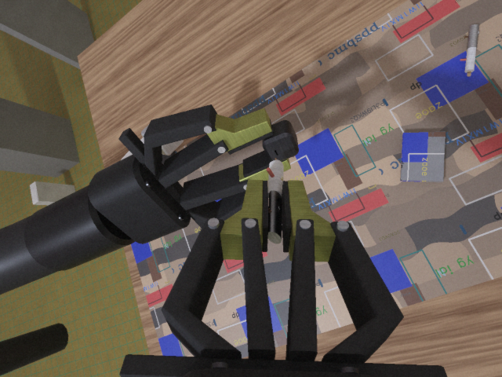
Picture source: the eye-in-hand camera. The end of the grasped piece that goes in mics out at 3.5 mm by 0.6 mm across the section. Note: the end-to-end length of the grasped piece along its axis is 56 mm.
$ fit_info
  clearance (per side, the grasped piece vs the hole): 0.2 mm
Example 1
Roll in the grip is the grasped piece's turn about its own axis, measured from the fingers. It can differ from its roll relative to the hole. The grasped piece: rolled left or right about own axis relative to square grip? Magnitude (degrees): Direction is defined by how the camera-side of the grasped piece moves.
Can't tell exactly from this view: somewhere between 68° left and 20° left. I'd look again from closer, or from another side.

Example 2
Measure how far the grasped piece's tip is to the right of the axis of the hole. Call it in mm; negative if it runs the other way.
0.0

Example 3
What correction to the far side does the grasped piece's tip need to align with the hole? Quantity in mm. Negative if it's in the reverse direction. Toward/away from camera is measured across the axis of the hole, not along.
0.0

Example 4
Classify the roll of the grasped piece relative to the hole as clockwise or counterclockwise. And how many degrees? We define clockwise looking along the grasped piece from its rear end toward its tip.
Unclear from this view: probably between 39° clockwise and 9° counterclockwise. I'd look again from closer, or from another side.

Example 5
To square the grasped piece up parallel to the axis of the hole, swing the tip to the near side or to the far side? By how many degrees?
1° to the far side

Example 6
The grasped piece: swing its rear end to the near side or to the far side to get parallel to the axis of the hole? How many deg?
1° to the near side

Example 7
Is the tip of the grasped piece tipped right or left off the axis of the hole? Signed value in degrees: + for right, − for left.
3

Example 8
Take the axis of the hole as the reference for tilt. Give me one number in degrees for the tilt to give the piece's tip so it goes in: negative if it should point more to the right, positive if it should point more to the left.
+3°
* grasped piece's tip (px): (276, 159)
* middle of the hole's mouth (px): (276, 152)
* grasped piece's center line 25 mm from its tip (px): (275, 189)
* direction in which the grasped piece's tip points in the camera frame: [0.08, -0.69, 0.72]
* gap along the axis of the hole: 6.3 mm
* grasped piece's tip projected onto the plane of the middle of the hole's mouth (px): (276, 152)
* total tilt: 3°
